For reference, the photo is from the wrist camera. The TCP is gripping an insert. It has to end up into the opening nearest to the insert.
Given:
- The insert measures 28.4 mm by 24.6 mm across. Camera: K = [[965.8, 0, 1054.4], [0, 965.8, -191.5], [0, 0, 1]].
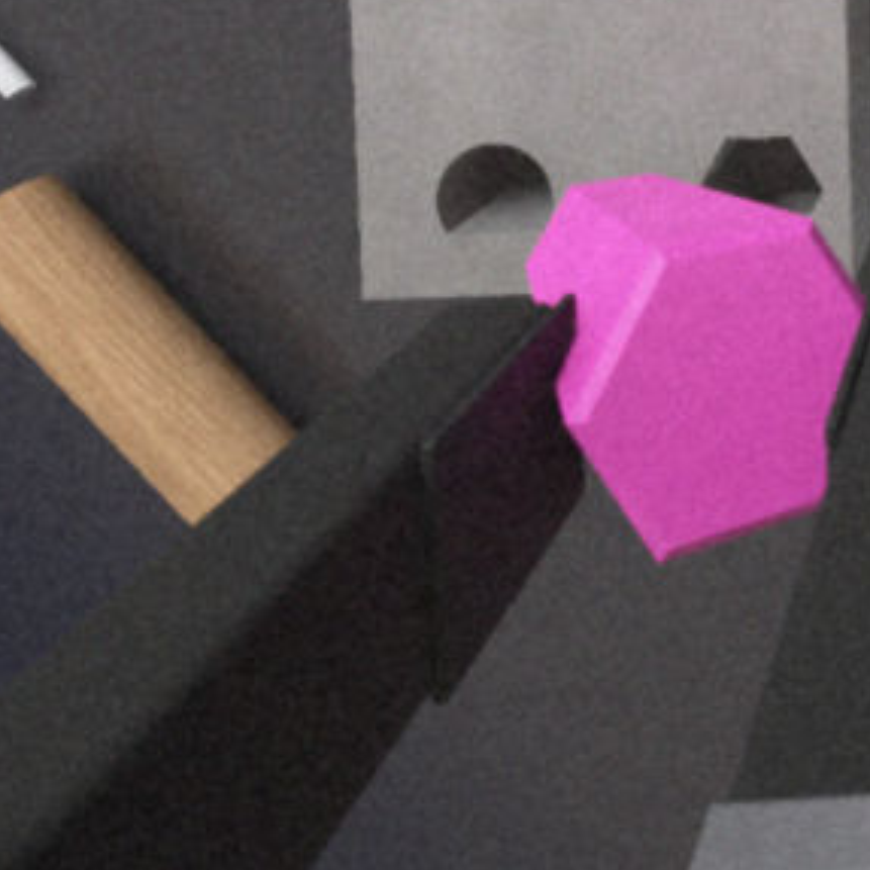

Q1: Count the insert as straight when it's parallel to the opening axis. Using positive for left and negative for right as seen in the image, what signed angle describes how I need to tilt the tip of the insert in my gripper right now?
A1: -28°
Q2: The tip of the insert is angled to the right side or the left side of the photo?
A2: It is angled to the left side.
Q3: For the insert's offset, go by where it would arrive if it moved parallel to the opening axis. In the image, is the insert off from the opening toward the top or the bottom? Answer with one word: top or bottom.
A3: top
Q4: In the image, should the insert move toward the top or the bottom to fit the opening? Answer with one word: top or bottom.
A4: bottom
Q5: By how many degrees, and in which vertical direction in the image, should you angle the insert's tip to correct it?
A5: 17° up
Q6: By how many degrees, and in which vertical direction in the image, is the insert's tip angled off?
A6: 17° down
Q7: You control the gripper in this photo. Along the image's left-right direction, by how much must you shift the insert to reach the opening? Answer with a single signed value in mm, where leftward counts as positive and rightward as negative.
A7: -18 mm
